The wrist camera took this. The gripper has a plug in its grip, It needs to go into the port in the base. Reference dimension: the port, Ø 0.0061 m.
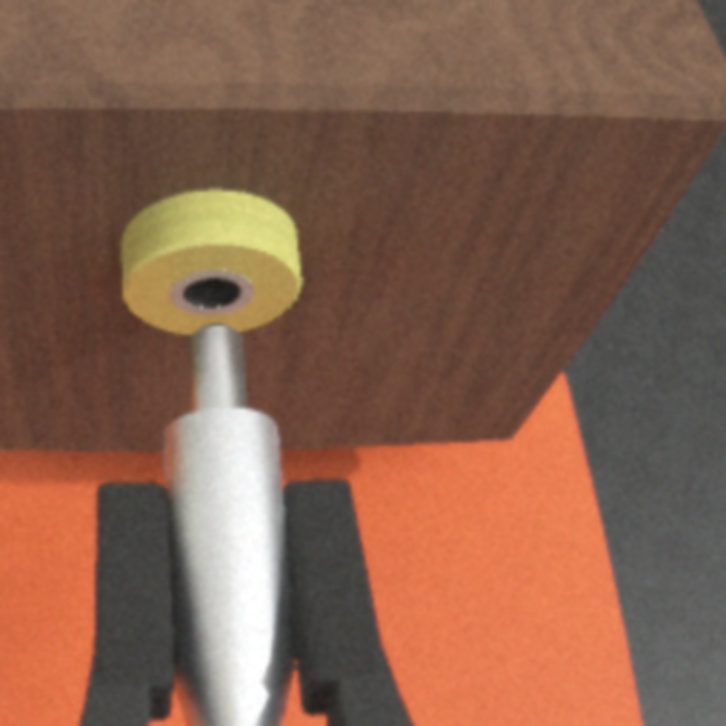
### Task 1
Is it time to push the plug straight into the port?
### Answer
Yes. It's lined up and straight, so guide it straight in.
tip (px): (214, 332)
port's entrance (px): (212, 293)
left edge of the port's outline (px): (182, 294)
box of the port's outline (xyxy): [182, 277, 241, 308]
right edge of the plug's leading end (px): (233, 331)
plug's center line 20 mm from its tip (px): (225, 521)
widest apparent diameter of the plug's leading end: 38 px
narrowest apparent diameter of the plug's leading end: 19 px
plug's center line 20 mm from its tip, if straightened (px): (223, 521)
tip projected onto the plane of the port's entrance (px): (212, 292)
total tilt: 0°
